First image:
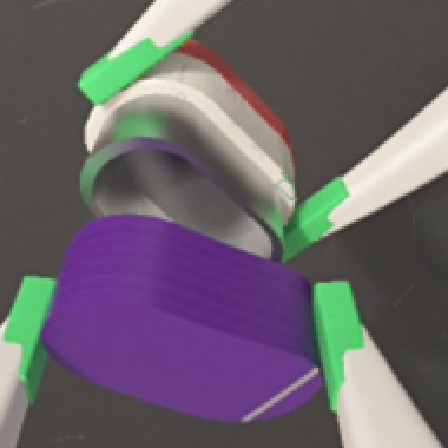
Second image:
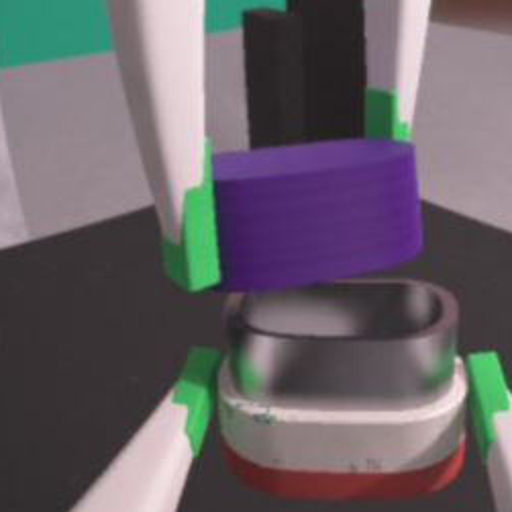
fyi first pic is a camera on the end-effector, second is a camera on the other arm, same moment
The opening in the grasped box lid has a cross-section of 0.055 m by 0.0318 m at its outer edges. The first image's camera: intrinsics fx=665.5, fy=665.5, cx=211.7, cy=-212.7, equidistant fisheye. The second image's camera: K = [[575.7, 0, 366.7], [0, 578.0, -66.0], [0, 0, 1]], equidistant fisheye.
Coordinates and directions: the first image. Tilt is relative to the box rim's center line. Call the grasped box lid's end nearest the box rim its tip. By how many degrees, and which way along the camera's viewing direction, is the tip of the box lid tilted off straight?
6° toward the camera
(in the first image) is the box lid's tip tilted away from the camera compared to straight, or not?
no
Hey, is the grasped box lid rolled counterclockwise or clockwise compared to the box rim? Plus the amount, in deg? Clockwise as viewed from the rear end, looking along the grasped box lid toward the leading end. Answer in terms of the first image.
counterclockwise, 20°
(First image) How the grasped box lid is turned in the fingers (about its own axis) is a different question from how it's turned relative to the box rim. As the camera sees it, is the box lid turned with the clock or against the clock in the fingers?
with
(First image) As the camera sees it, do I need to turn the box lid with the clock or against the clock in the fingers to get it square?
against
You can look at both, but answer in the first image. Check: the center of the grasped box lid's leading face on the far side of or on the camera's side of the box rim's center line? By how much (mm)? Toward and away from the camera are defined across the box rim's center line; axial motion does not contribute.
far side, 8.8 mm
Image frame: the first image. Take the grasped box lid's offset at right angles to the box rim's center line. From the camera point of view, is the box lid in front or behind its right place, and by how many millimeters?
Behind, 8.8 mm
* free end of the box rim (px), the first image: (182, 224)
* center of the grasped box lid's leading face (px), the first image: (191, 284)
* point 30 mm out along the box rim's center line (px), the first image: (167, 313)
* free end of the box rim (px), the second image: (340, 306)
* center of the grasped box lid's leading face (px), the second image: (302, 257)
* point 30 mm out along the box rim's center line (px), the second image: (339, 190)
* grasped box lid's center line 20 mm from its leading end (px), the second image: (294, 177)
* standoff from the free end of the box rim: 11.5 mm
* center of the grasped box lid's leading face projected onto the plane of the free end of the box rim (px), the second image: (304, 298)
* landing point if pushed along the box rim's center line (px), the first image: (195, 252)
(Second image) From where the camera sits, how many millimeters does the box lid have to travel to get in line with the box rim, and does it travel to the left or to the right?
8.6 mm, to the right
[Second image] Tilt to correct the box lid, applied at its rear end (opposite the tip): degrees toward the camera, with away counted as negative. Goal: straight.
3°
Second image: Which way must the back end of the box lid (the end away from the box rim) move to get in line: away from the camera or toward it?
Toward it
